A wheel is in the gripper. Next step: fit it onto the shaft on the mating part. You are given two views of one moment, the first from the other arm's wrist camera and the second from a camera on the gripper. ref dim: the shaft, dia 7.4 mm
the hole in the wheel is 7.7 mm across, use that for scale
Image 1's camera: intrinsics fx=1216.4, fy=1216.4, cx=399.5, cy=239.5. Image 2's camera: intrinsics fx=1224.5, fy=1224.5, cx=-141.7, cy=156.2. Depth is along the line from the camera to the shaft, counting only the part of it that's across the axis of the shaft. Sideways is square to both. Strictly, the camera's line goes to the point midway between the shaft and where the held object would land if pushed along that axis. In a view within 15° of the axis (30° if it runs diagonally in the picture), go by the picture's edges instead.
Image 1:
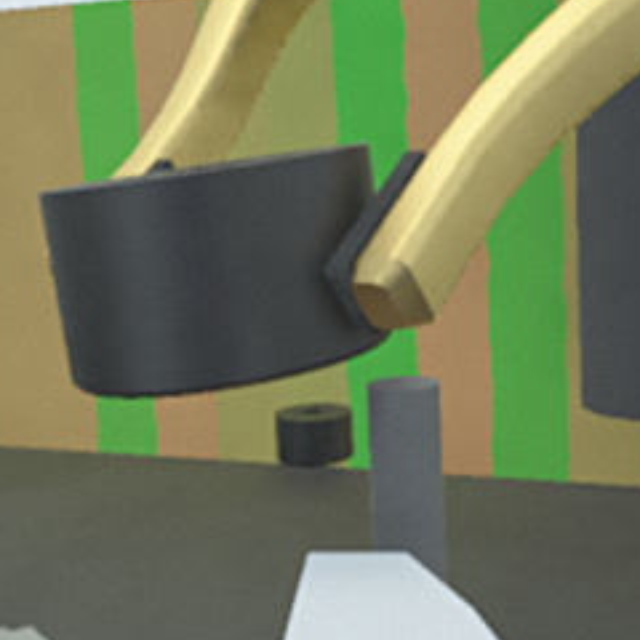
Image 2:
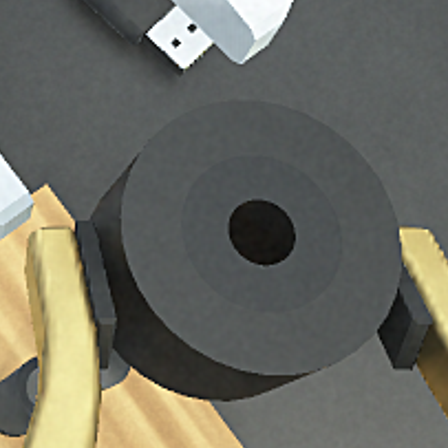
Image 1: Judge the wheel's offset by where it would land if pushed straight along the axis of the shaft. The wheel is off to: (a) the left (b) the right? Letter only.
a
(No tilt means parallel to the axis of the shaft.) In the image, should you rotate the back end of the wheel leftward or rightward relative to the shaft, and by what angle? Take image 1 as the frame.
Rightward, 6.1°
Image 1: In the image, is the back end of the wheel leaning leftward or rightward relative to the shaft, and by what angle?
Leftward, 6.1°
